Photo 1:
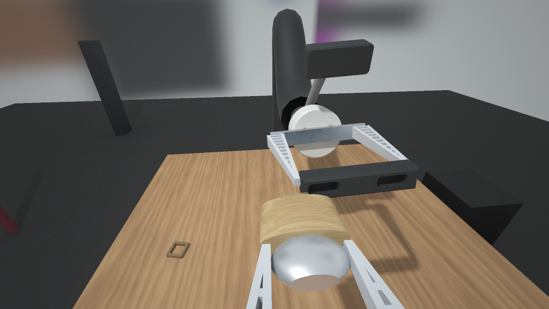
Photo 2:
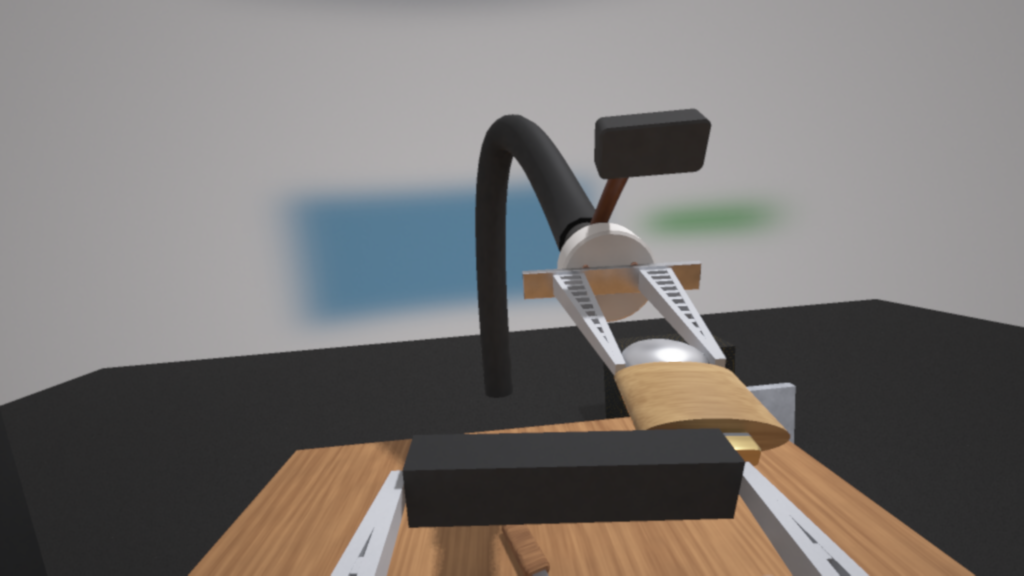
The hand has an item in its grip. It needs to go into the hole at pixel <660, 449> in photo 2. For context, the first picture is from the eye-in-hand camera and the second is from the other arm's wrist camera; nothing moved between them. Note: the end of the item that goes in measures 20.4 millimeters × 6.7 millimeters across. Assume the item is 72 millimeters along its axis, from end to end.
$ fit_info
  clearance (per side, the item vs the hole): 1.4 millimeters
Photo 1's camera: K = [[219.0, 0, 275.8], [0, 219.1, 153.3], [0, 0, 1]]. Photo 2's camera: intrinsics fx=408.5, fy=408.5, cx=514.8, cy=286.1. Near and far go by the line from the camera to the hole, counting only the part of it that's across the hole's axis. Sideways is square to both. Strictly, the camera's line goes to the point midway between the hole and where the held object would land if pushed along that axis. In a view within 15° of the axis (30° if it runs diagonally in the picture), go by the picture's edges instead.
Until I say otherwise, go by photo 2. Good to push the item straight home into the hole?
No. Swing the item's tail end 2.4° left, pivoting on its leading end. Shift the item 16.1 mm left and 15.5 mm to the near side. Then slide it straight in.
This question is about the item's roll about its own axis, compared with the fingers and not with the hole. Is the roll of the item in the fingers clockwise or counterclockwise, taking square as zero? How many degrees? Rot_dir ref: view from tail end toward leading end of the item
Counterclockwise, 3.9°
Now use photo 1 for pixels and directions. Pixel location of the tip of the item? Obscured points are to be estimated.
(295, 197)
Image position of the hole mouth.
(323, 188)
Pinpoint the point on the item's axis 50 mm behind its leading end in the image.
(306, 246)
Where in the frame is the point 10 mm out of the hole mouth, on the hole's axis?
(327, 195)
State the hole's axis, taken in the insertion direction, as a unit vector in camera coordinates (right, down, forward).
[-0.08, -0.35, 0.93]
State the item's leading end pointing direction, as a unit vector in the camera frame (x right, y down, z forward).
[-0.04, -0.34, 0.94]
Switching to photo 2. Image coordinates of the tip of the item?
(728, 457)
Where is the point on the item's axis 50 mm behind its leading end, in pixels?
(671, 372)
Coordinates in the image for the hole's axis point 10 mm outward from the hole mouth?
(649, 428)
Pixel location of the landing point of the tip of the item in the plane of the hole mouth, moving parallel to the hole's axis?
(729, 459)
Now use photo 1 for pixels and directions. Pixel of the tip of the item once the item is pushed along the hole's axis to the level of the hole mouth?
(294, 196)
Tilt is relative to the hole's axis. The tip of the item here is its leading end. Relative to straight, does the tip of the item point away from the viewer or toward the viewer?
away
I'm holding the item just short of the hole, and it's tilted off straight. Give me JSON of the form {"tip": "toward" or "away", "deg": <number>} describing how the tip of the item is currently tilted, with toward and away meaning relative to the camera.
{"tip": "away", "deg": 1.8}
